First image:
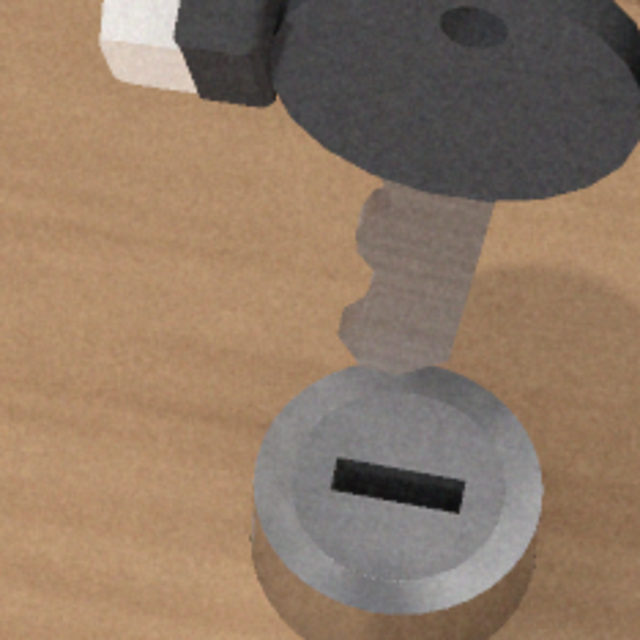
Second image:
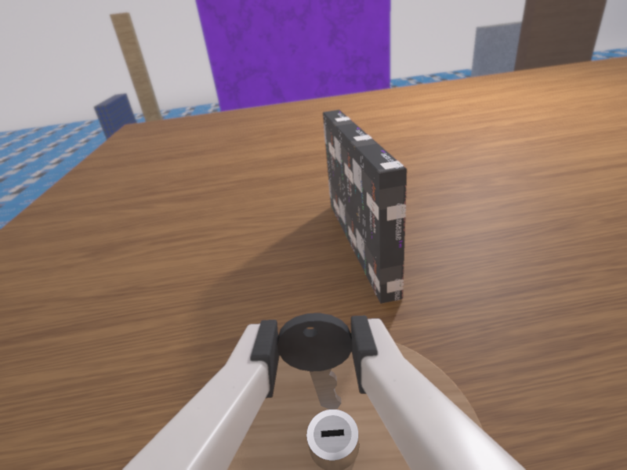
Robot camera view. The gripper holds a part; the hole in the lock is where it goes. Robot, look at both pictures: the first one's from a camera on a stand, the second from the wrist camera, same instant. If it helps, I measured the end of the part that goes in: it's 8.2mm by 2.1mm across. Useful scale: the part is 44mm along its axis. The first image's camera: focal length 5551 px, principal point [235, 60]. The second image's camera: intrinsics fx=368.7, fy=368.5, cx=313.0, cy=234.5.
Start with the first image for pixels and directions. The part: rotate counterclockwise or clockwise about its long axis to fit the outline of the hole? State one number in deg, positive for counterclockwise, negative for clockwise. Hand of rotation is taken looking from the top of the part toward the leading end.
0
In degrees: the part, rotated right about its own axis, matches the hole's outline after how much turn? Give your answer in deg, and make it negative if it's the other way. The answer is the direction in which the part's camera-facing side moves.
0
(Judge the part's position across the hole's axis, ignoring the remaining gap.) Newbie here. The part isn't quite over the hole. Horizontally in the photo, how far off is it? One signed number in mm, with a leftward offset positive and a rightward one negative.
+2 mm
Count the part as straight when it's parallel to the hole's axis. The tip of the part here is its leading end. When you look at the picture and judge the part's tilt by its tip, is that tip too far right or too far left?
The tip is too far left.
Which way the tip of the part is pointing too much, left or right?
It points too much to the left.
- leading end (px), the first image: [381, 356]
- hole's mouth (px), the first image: [398, 485]
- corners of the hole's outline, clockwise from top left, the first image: [337, 457], [466, 481], [459, 514], [329, 490]
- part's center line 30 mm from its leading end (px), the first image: [452, 100]
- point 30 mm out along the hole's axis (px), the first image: [417, 248]
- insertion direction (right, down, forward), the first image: [-0.02, 0.55, 0.84]
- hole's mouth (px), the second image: [332, 433]
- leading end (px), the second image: [333, 406]
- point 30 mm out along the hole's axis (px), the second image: [325, 381]
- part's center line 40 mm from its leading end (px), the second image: [310, 328]
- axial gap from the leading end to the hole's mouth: 16 mm
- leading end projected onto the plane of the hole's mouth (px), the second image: [337, 432]
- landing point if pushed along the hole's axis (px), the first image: [372, 481]
